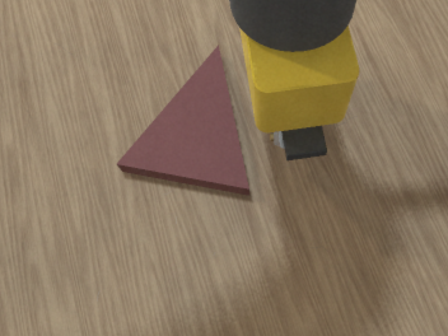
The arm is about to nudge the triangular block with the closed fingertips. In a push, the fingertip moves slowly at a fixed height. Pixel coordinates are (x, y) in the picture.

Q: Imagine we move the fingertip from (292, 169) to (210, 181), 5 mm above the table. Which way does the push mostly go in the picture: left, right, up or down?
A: left

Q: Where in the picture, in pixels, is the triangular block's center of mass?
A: (196, 133)

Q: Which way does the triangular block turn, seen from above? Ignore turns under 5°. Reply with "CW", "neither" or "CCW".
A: CW
